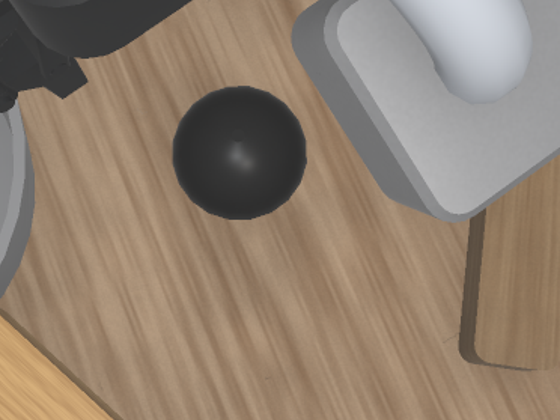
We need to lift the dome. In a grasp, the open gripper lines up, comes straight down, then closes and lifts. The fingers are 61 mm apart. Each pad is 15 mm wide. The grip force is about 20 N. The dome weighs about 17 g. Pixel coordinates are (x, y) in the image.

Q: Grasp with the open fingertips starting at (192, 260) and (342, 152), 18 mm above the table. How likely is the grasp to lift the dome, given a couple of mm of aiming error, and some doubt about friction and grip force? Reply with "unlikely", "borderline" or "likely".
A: unlikely
